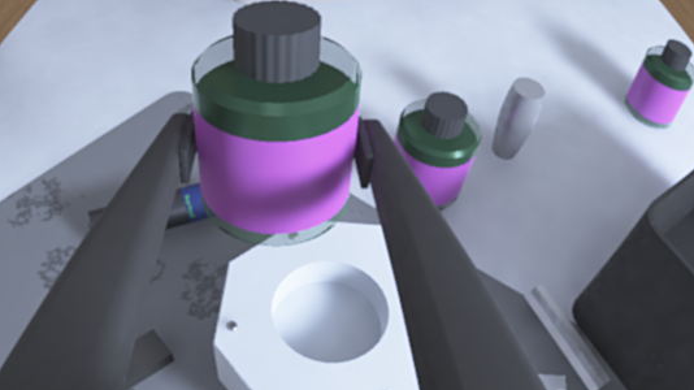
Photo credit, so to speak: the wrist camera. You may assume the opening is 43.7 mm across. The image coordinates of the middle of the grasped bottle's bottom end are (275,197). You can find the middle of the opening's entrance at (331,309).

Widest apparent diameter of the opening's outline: 117 px
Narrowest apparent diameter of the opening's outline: 101 px
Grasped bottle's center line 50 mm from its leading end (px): (276,43)
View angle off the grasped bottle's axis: 47°
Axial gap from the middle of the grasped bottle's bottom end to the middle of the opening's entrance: 58.1 mm
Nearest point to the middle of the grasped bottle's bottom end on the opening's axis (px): (353,218)
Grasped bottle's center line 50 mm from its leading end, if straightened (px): (281,60)
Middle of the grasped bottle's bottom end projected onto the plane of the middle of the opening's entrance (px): (270,292)

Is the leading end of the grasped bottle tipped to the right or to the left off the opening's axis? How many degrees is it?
Right, 3°

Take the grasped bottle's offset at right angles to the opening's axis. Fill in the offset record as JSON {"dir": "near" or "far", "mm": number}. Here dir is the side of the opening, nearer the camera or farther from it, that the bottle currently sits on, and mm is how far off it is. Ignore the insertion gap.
{"dir": "far", "mm": 4.2}

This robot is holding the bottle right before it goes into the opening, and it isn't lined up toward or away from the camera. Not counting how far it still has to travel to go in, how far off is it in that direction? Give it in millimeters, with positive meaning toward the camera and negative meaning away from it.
-4.2 mm

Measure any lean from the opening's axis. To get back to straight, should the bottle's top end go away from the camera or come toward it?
Toward
